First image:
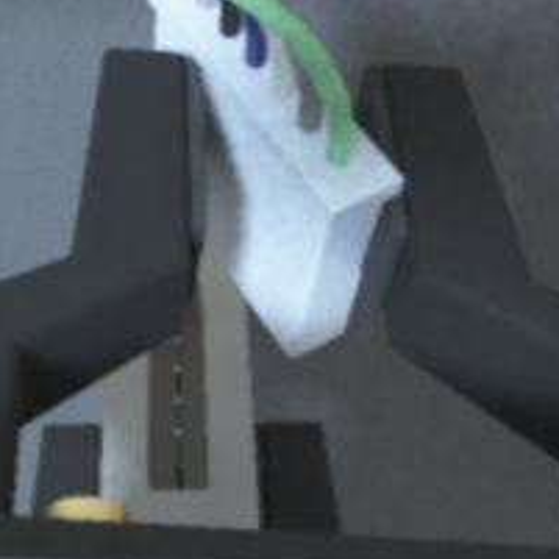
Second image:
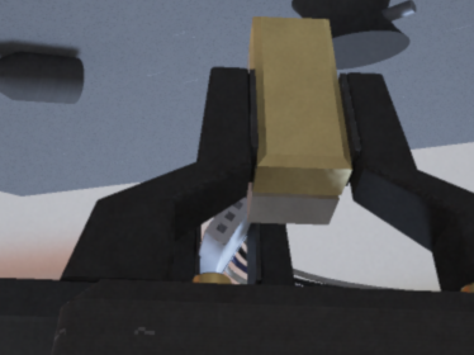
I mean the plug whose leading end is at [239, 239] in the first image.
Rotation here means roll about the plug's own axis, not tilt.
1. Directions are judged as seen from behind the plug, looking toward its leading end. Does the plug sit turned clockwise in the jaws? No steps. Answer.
no

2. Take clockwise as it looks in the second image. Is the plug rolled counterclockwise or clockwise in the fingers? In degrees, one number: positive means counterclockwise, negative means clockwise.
-31.0

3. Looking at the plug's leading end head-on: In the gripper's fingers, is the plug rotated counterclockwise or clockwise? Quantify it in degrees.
31.0 degrees clockwise
